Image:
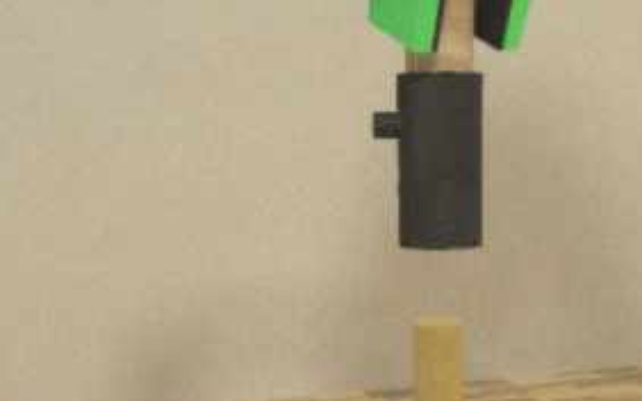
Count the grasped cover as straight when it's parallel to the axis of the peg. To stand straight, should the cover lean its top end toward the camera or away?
toward
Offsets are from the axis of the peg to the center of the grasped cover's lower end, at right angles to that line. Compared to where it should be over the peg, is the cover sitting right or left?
right
